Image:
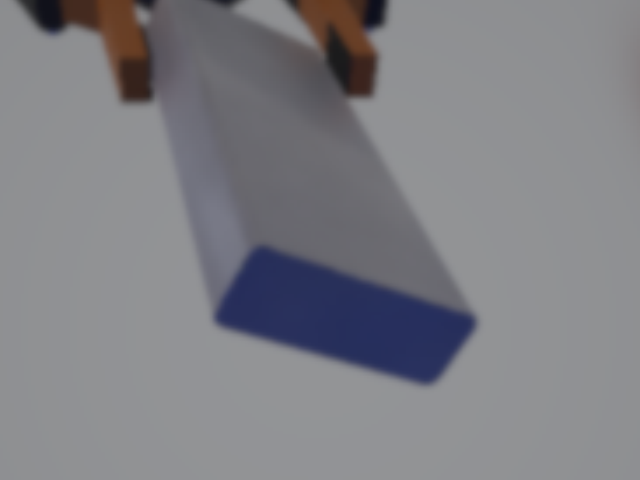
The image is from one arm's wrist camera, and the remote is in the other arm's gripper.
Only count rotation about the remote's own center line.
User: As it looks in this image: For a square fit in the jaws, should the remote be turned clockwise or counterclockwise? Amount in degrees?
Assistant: 24° counterclockwise

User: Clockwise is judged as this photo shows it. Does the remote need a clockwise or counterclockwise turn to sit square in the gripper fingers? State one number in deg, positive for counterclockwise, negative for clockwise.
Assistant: 24

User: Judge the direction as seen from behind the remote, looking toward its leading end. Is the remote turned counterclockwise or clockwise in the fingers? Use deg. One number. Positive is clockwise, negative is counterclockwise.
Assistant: -24

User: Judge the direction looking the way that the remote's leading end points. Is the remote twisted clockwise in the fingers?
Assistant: no
